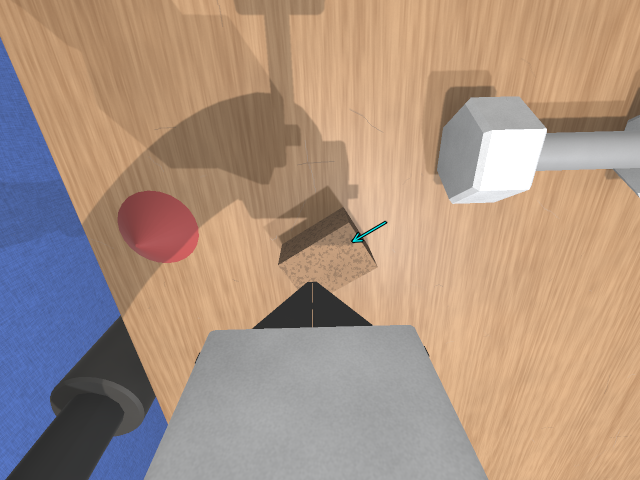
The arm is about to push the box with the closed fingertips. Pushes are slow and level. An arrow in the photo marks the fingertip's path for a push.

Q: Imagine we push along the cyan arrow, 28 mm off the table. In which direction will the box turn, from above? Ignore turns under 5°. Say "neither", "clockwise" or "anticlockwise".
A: neither
